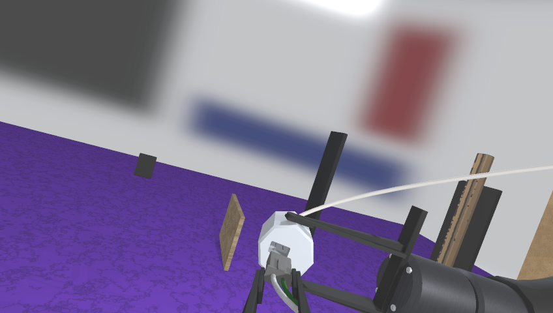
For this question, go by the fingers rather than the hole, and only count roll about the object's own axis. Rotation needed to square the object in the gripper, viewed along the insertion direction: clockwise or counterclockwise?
Counterclockwise
